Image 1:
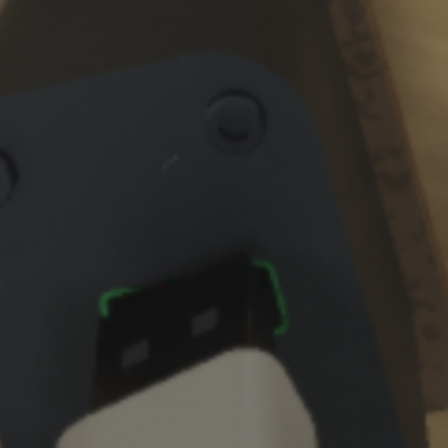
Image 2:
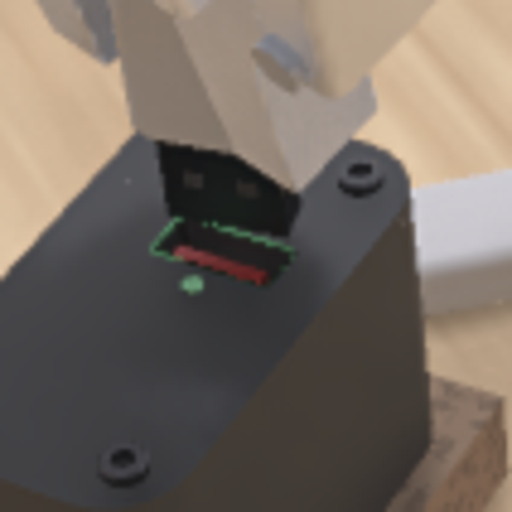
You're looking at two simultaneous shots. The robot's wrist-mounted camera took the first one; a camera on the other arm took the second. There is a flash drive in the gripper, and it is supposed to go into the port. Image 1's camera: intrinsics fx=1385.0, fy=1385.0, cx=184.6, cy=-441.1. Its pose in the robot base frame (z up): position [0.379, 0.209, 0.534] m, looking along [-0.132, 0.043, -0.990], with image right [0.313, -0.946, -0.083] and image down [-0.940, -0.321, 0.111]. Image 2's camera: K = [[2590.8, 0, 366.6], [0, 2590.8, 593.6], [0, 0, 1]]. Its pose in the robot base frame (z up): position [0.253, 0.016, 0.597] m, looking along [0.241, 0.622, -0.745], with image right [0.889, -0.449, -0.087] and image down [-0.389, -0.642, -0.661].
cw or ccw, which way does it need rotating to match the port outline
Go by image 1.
cw
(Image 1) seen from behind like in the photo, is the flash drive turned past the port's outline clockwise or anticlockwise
anticlockwise
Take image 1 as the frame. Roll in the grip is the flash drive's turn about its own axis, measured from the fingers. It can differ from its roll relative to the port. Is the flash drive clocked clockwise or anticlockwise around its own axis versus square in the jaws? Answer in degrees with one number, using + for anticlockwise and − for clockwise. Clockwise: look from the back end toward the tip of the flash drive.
27
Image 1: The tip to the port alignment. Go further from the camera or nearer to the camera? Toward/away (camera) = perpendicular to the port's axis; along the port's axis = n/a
further
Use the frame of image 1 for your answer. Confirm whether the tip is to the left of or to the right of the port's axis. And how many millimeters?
left, 1 mm
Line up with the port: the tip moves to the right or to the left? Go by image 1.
right
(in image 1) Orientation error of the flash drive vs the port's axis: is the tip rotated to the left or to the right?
left
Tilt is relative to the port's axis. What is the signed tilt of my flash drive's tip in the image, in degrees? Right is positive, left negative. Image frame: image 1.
-5°
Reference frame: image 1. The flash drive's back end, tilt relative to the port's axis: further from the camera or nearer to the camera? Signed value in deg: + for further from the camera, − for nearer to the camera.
2
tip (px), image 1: [185, 307]
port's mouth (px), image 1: [194, 312]
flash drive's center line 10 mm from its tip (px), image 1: [185, 412]
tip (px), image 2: [234, 212]
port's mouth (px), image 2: [223, 251]
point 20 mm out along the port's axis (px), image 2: [194, 79]
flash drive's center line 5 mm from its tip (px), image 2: [229, 173]
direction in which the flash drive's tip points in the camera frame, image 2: [0.06, 0.59, 0.80]
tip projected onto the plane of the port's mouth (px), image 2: [238, 236]
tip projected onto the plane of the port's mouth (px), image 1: [188, 282]
